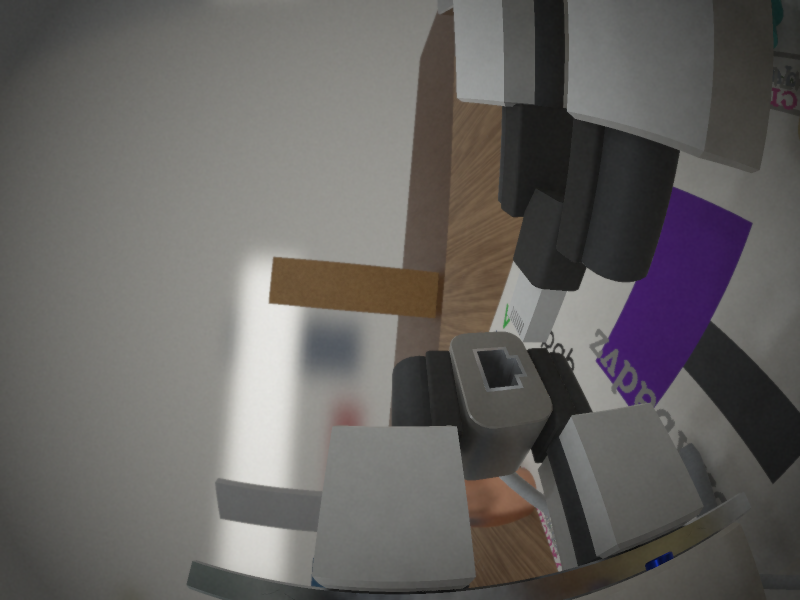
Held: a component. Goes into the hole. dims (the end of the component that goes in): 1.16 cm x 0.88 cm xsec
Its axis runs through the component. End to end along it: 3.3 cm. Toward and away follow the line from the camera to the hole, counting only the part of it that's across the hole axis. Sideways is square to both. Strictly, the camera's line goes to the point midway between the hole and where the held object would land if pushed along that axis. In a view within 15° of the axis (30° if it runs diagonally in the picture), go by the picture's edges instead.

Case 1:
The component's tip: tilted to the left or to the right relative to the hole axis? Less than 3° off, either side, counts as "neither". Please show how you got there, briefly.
Tip at x=525, y=328
20 mm back along its center line: x=550, y=255
If it were straight, that would be at x=544, y=256
The difference has a component of 5.8 px to the right
At about 4.46 px/mm, that's 5.8 / 4.46 = 1.3 mm
Its rear end leans asin(1.3 / 20) = 4° that way, so its tip points to the left
=> left
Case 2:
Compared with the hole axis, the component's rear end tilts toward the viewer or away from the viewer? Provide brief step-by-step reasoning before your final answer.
If it were straight, the component would be seen about 54° from end-on
It's seen about 59° from end-on
Its rear end leans 59 - 54 = 5° away from the viewer, so its tip points toward the viewer
=> away
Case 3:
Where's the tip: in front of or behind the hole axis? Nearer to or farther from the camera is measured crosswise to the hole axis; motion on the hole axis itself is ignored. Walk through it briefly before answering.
Tip at x=525, y=328, hole at x=496, y=367
Gap along the axis ≈ 5.6 mm
Pushed straight in, it lands at x=520, y=345
Its miss has a component of 28.3 px away from the viewer
Scale that way ≈ 2.68 px/mm
Offset = 28.3 / 2.68 = 10.6 mm
=> behind
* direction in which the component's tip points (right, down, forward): [-0.10, 0.84, 0.54]
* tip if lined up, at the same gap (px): x=501, y=350
